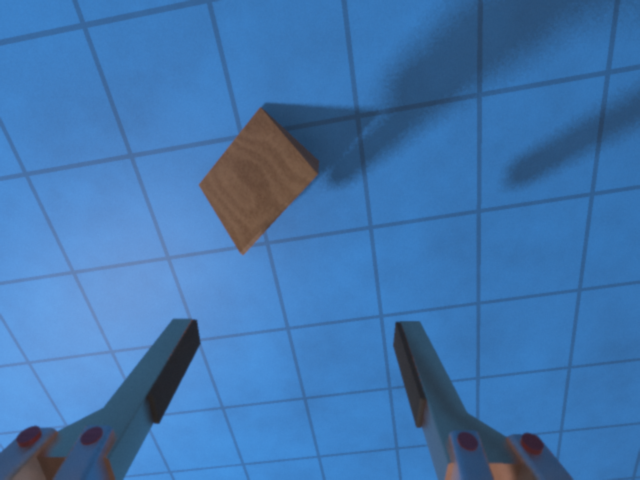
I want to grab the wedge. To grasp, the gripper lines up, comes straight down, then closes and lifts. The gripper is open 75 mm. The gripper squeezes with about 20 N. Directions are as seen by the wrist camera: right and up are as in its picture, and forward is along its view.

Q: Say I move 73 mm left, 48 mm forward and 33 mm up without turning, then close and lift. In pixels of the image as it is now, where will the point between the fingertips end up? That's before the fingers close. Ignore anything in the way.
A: [164, 245]

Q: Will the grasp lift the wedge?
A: No.

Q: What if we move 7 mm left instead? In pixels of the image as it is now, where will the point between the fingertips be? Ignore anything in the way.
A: [277, 332]

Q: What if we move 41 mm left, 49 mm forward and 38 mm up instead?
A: [225, 236]

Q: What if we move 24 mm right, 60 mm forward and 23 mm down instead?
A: [346, 345]

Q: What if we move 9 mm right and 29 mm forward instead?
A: [320, 315]
